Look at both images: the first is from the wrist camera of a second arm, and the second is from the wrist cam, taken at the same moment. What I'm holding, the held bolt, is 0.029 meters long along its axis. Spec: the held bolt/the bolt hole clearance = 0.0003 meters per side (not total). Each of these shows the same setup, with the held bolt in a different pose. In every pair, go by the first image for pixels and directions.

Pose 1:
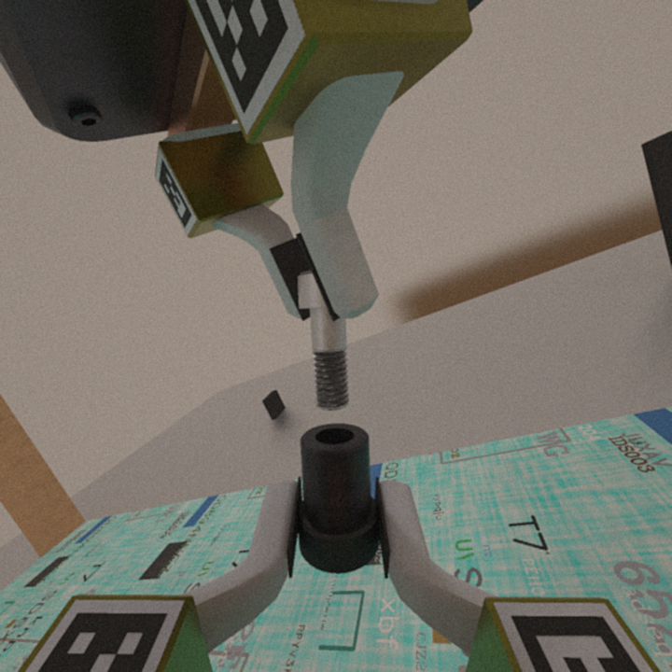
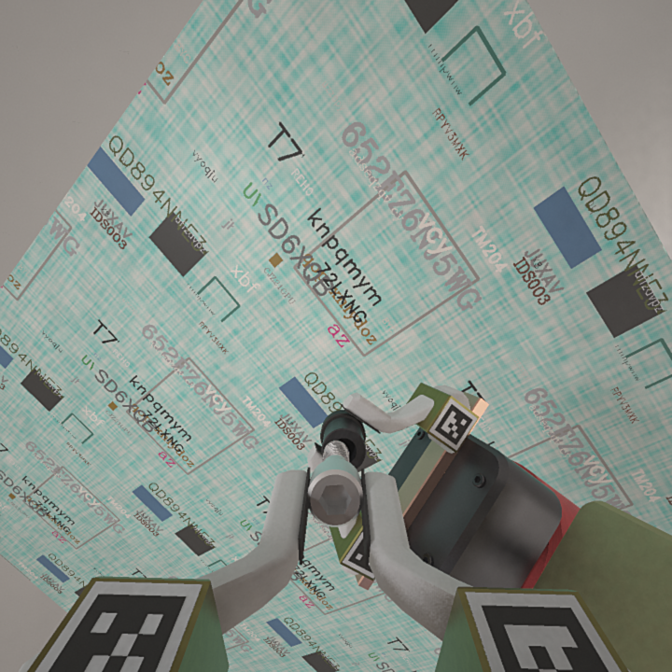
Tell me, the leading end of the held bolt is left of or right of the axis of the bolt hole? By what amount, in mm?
0.2 mm left
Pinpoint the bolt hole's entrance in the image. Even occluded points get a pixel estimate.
(334, 435)
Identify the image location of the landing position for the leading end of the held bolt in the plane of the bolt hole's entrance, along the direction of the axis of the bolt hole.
(333, 430)
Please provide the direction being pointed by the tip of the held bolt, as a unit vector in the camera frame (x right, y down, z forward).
[0.04, 1.00, 0.09]

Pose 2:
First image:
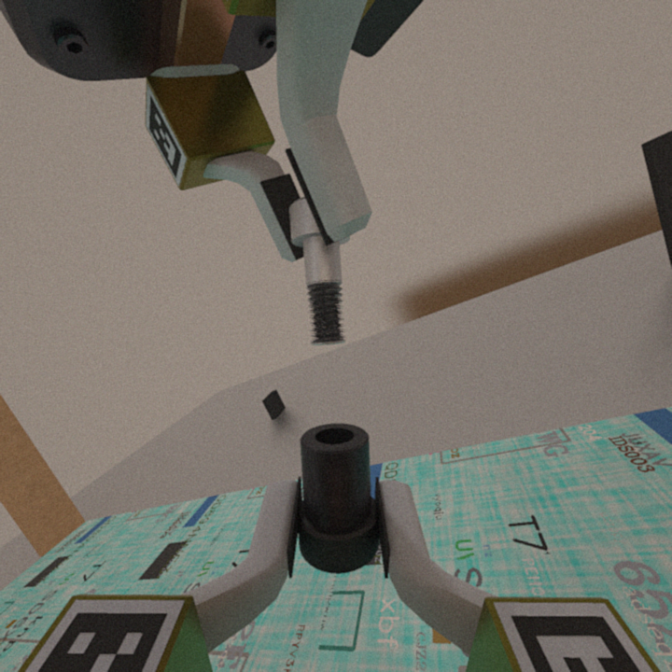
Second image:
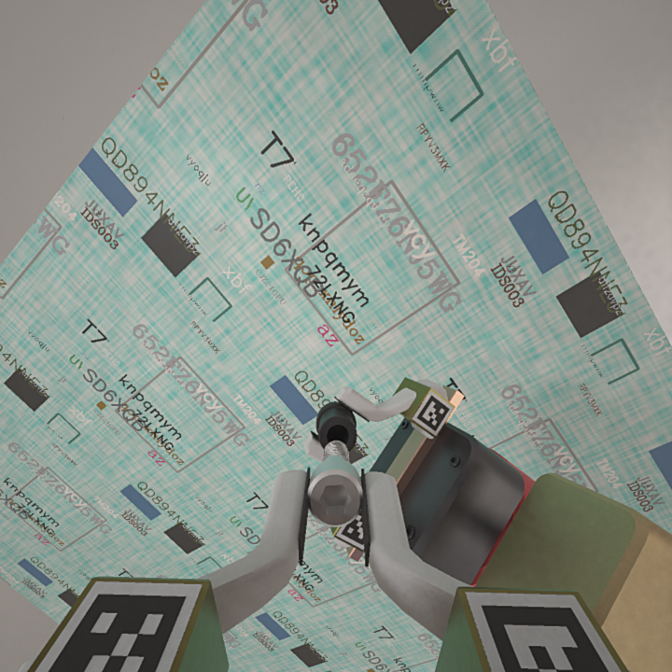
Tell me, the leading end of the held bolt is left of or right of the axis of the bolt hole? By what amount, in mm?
0.4 mm left
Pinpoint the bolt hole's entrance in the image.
(334, 435)
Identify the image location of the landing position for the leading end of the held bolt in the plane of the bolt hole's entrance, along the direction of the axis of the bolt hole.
(332, 433)
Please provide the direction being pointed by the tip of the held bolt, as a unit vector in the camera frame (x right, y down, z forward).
[0.07, 1.00, 0.05]

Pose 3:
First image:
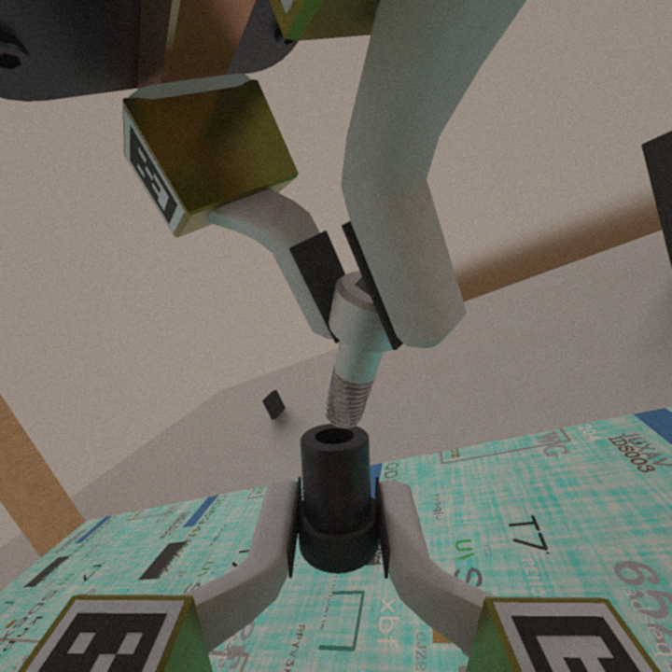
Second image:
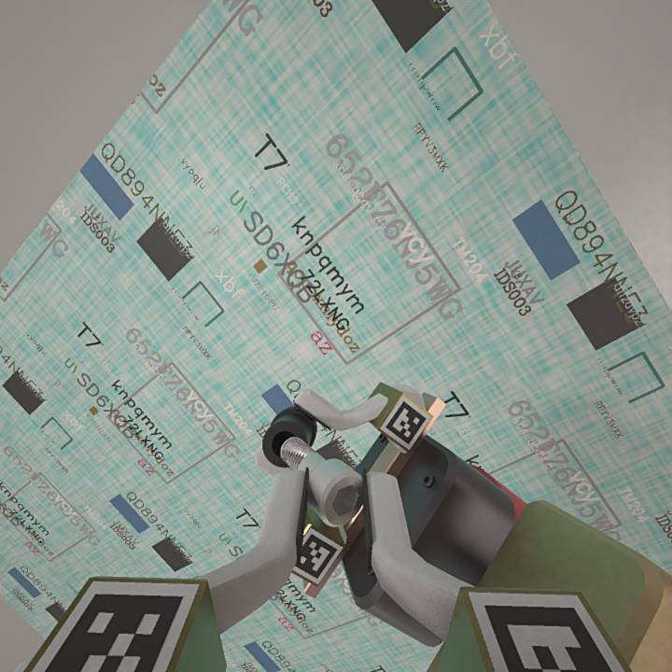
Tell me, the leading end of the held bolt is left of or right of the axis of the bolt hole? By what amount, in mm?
2.0 mm right
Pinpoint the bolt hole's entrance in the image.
(334, 435)
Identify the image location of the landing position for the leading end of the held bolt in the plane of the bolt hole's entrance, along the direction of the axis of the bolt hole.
(344, 440)
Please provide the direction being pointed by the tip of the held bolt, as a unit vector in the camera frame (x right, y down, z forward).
[-0.16, 0.79, 0.59]
